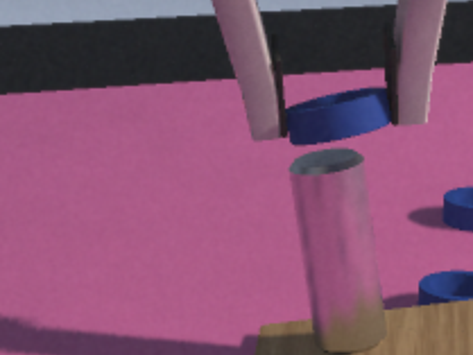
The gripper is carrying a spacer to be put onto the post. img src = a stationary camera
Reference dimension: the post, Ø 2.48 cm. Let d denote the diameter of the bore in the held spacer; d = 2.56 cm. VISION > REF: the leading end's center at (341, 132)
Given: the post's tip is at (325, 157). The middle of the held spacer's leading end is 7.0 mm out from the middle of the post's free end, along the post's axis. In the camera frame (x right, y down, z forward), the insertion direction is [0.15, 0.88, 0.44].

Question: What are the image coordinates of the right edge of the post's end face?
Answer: (357, 152)
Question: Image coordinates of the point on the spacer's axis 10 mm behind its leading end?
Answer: (334, 101)
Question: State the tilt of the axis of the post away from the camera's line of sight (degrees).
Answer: 75°
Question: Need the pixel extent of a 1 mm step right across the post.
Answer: 3.1
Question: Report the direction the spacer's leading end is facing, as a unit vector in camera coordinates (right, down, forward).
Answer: [0.22, 0.92, 0.34]
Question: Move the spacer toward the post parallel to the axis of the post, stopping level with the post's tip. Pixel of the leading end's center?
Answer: (343, 153)
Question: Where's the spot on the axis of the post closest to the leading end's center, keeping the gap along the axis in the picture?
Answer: (322, 136)
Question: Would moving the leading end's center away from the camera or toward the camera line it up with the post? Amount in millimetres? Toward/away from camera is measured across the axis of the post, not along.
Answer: Unclear from this view: somewhere between 6 mm toward and 7 mm away. I'd look again from closer, or from another side.
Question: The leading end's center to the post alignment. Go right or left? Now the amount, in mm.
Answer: Left, 6 mm
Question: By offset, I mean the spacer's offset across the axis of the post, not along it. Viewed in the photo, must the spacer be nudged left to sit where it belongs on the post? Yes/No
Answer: Yes
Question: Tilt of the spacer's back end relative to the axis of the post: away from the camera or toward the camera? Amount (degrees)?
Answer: Away, 7°
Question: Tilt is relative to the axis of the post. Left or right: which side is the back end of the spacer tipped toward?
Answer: Left
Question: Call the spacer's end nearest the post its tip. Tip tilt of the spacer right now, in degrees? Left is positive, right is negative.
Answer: -4°
